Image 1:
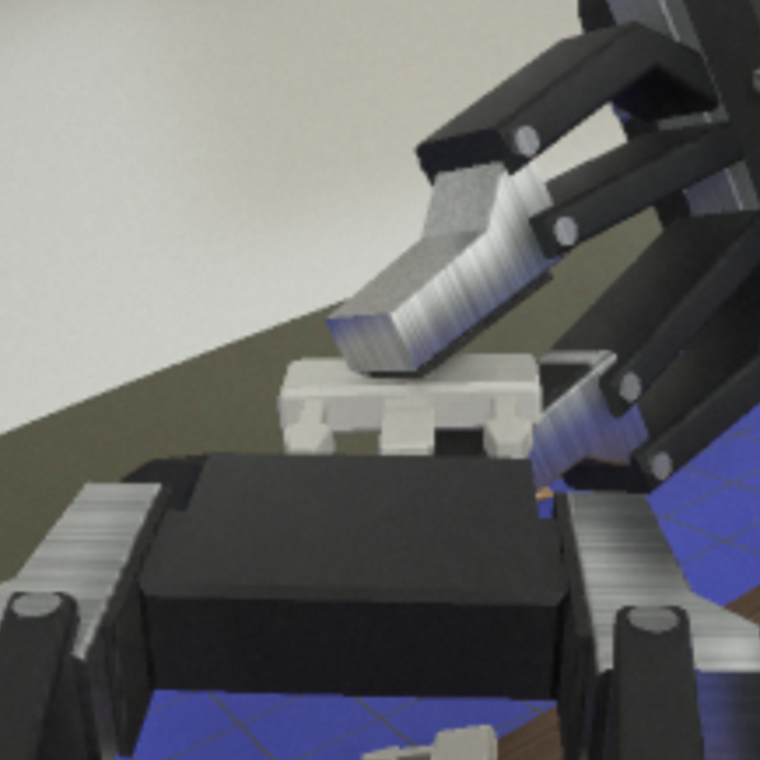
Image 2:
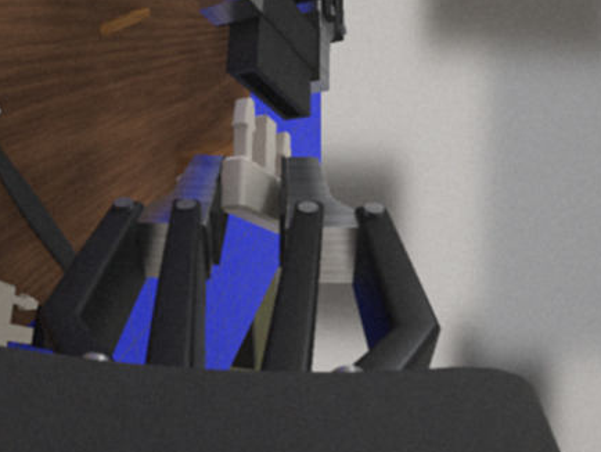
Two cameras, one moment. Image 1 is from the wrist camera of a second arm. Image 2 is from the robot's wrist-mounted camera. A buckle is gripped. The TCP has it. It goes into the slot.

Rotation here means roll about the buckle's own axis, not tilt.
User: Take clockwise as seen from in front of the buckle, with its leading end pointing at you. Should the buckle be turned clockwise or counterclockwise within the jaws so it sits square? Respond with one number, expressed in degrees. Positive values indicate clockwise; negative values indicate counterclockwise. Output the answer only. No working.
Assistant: -22

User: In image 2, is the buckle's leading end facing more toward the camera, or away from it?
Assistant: Away
